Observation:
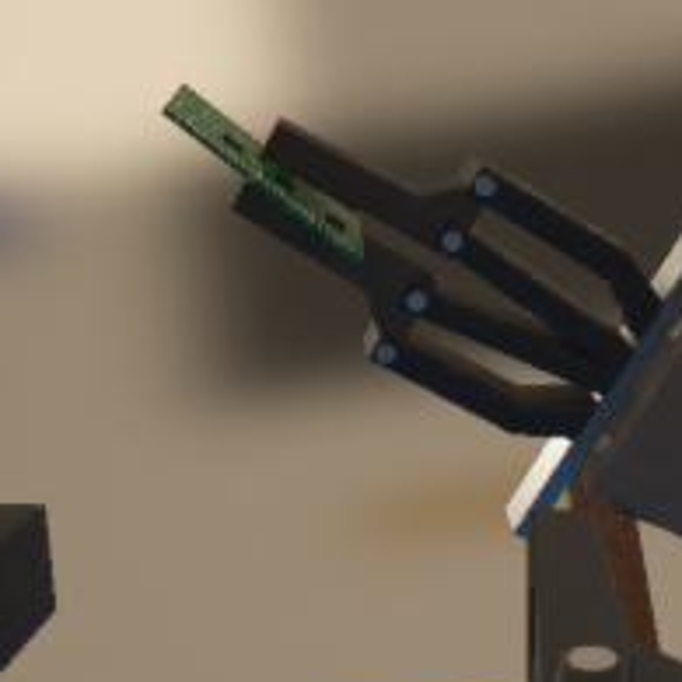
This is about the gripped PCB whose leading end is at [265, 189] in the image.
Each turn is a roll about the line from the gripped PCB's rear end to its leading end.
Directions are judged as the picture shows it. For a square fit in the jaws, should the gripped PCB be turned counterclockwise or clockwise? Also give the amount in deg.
counterclockwise, 9°
